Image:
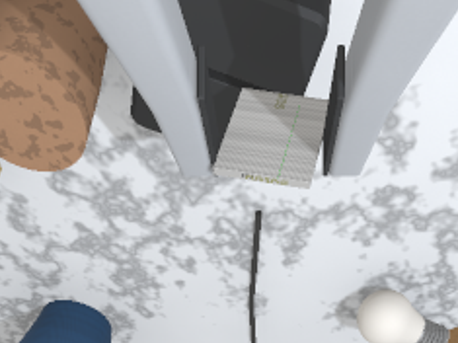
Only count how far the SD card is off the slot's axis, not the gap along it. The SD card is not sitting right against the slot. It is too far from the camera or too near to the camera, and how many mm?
Too near to the camera, by 4.9 mm.

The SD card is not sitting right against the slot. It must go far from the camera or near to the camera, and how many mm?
Far from the camera, by 4.9 mm.

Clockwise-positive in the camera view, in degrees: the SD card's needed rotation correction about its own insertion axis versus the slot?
17°

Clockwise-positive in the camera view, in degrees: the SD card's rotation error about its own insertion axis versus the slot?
-17°

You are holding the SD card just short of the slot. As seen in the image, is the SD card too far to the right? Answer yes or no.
Yes

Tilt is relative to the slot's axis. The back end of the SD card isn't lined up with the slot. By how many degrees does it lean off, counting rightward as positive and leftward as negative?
-6°

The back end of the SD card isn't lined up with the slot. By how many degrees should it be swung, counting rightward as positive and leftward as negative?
+6°
